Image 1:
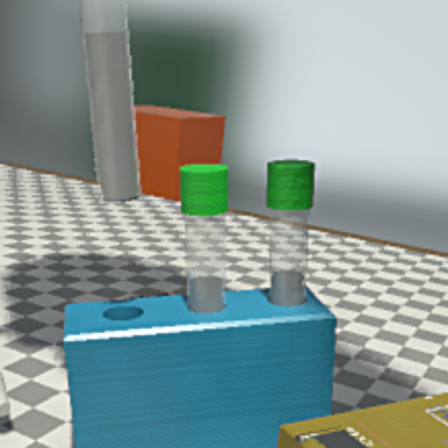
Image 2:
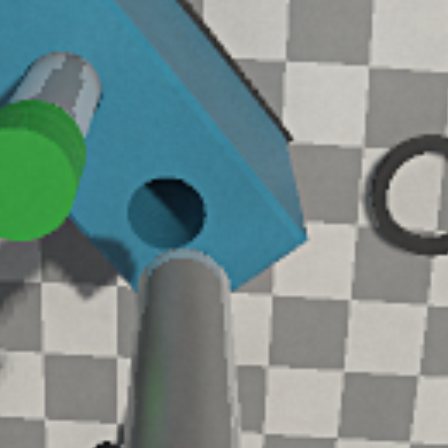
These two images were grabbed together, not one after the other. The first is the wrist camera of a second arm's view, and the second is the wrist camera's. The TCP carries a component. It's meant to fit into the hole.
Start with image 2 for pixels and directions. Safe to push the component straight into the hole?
No. Shift the component 4 mm left and 5 mm away from the camera. Then push it straight in.
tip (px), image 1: [120, 198]
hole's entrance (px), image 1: [123, 313]
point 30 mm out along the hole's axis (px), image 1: [117, 232]
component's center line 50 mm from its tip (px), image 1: [105, 33]
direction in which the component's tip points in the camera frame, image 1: [0.04, 0.92, 0.39]
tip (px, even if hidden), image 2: [183, 288]
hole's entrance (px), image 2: [166, 213]
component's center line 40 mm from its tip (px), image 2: [182, 438]
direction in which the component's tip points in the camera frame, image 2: [0.00, -0.53, 0.85]
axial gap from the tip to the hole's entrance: 43 mm
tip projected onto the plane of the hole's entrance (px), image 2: [187, 188]
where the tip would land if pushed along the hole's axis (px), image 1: [128, 319]
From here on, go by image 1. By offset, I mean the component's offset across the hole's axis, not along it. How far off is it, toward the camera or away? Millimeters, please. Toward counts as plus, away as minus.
+6 mm
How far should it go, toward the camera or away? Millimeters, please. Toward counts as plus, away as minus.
-6 mm
